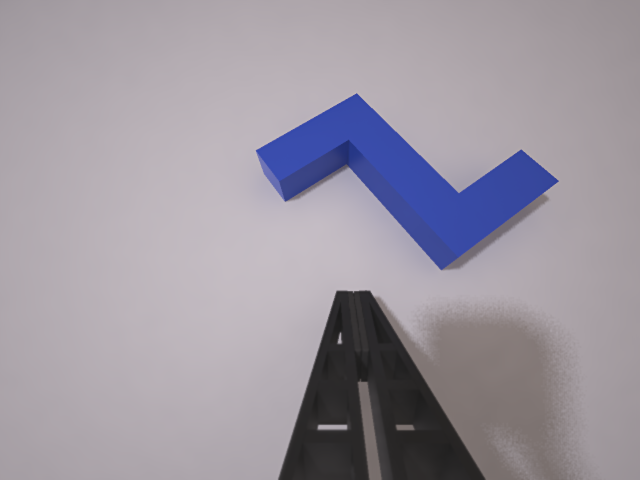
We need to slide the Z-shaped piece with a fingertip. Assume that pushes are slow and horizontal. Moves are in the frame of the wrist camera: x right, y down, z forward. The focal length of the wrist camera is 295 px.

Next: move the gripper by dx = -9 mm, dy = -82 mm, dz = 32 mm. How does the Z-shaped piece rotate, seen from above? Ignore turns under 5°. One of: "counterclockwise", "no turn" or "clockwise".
clockwise
